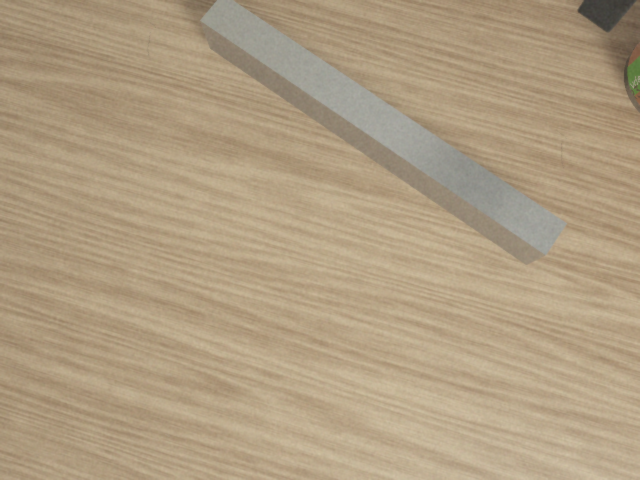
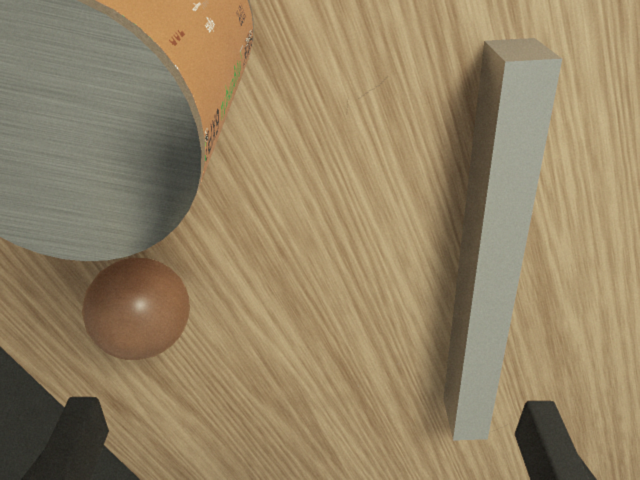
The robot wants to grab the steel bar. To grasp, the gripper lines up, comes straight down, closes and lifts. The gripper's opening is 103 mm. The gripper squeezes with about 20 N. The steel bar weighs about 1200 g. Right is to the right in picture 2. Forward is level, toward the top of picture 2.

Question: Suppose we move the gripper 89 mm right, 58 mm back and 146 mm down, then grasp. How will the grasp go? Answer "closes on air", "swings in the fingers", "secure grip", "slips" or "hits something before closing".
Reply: secure grip
